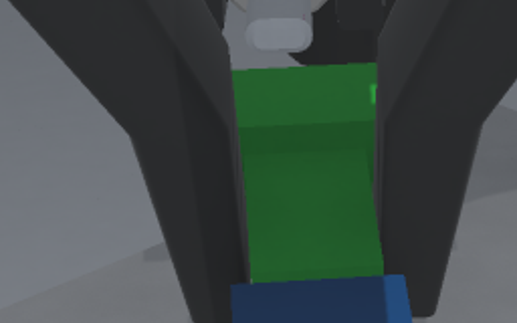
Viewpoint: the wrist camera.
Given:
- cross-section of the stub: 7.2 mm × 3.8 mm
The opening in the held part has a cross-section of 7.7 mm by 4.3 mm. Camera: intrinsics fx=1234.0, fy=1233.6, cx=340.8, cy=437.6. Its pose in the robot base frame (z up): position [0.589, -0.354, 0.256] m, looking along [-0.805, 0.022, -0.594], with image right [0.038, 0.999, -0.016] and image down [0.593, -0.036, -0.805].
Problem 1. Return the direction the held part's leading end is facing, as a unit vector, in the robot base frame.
[-0.97, -0.05, 0.23]
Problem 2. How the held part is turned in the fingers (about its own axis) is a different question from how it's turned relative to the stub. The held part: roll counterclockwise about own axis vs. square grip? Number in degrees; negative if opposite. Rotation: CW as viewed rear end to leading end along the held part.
-1
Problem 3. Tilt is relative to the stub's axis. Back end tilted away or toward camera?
away
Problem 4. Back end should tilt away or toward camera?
toward
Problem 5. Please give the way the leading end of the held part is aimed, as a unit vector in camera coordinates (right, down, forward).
[-0.09, -0.76, 0.64]
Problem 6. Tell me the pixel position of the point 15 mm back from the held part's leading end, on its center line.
[309, 223]
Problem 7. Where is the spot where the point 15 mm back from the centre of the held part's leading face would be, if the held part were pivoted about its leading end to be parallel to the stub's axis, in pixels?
[300, 200]
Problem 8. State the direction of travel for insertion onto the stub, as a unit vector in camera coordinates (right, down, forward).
[-0.04, -0.65, 0.76]
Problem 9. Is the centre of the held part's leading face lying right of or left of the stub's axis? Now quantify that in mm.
2 mm right
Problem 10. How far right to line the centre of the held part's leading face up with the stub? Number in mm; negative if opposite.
-2
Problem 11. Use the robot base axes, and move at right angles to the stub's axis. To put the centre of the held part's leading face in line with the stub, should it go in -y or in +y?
-y
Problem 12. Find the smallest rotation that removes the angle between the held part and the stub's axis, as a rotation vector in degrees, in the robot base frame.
[0, -9, -3]
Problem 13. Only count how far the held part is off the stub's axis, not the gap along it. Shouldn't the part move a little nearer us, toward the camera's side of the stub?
Yes
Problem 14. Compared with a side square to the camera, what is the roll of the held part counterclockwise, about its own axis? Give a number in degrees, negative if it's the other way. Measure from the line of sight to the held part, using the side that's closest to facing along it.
-4
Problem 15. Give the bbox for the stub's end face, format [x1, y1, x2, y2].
[253, 28, 304, 49]
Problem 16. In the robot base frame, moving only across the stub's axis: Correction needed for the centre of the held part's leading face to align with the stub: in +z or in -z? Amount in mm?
1 mm +z
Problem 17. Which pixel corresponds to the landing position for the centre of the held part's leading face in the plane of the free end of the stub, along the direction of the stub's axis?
[296, 47]
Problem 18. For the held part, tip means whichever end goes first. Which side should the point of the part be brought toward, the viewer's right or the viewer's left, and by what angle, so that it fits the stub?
The viewer's right, 3°
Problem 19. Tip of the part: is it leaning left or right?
Left.
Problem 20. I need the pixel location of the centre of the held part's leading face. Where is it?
[298, 121]
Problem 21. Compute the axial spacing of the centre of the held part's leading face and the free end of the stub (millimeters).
17
